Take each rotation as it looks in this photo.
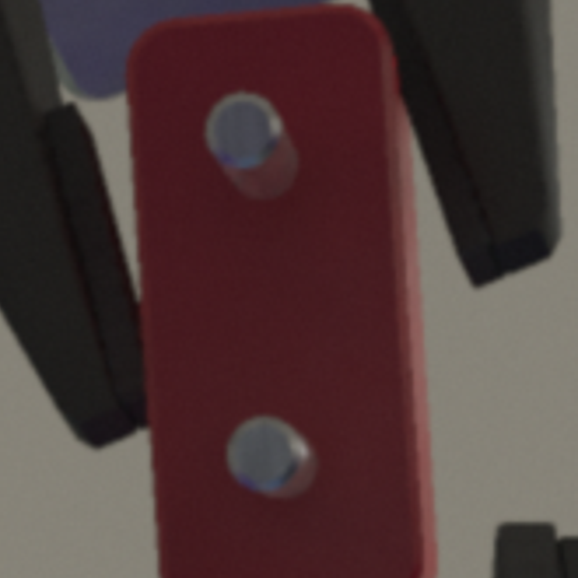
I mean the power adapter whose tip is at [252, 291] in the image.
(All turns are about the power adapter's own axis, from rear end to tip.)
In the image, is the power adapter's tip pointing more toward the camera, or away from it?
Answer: toward

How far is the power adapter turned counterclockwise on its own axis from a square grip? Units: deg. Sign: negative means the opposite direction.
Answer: -18
